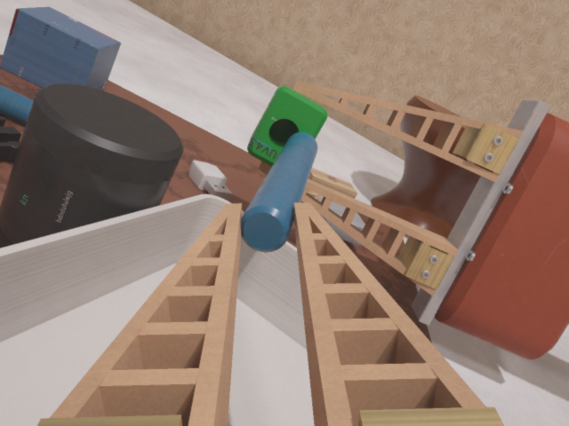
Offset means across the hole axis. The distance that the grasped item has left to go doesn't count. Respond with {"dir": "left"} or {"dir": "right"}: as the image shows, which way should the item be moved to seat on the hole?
{"dir": "left"}
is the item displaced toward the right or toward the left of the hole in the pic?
toward the right
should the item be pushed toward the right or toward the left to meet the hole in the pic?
toward the left
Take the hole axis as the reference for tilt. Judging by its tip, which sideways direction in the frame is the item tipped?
Right
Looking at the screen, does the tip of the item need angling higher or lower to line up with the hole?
Lower
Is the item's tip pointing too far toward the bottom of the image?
No
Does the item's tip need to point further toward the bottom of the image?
Yes
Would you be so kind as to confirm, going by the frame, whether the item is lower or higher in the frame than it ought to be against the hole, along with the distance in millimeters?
Lower, 4 mm
